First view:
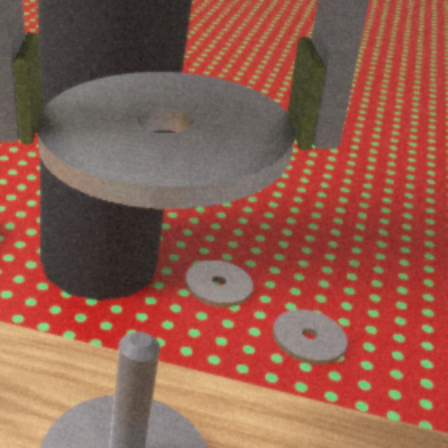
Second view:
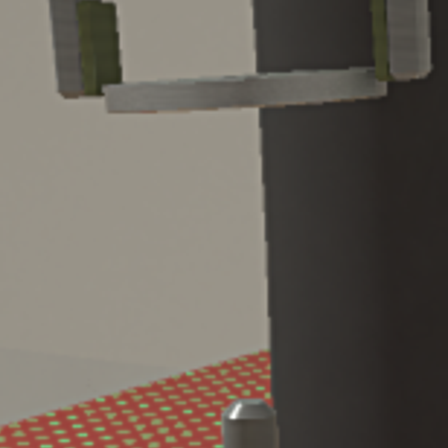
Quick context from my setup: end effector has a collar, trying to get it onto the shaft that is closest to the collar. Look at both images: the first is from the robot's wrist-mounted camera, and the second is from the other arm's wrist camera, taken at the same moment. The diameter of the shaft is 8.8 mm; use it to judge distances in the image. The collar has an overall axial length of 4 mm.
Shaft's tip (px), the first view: (140, 339)
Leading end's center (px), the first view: (164, 142)
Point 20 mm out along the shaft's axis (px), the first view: (149, 263)
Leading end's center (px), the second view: (247, 103)
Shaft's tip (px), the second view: (249, 401)
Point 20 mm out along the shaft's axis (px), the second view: (248, 275)
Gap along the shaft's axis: 46.4 mm
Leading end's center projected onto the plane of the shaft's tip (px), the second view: (248, 401)
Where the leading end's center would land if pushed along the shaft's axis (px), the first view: (140, 339)

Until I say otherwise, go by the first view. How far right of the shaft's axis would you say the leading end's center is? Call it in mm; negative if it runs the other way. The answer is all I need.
0.0

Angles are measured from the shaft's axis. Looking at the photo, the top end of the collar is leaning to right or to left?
left

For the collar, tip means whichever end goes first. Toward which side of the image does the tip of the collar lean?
Right

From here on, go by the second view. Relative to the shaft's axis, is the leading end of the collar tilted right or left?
Right
